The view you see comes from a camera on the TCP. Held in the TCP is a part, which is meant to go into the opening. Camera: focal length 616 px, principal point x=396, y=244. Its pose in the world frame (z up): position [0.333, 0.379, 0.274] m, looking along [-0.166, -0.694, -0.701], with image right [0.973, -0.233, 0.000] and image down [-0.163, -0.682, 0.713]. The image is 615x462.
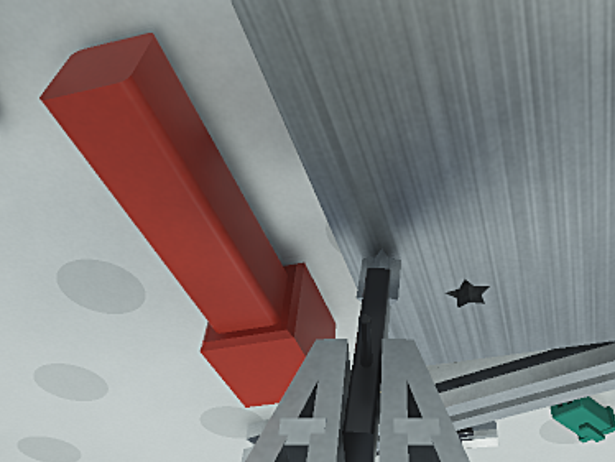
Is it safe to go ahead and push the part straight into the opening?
No. Tilt the part's rear end 3° right and 6° to the far side, pivoting on its tip. Twist it 13° counterclockwise, as seen from its rear end. Move the part 13.3 mm right and 9.3 mm to the far side. Then guide it straight in.
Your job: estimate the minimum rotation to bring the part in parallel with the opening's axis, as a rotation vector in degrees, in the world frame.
[6, 2, 0]
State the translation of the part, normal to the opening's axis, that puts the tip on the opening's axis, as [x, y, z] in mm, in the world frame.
[11.6, -11.4, 0.0]
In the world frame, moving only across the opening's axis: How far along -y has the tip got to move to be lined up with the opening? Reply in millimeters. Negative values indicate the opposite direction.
11.4
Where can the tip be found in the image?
x=382, y=263
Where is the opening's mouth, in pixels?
x=468, y=294
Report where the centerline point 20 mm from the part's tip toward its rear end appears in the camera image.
x=369, y=368
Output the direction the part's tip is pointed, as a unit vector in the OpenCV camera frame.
[0.06, -0.64, 0.76]
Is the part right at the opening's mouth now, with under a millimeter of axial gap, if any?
yes
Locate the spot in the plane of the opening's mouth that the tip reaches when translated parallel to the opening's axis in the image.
x=382, y=258
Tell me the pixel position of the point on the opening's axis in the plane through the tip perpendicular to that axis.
x=468, y=298
